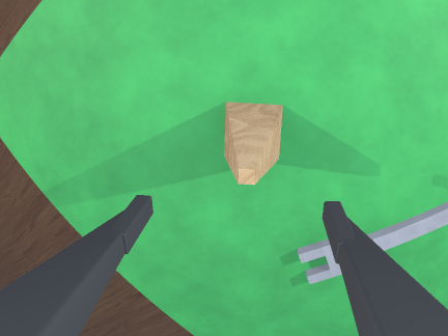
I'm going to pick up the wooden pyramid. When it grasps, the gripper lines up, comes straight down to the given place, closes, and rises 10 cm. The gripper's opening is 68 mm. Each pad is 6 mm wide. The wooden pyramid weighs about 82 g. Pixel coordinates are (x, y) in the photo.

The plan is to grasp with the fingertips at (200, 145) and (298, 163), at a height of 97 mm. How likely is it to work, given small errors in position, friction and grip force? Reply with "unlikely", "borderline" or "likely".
borderline
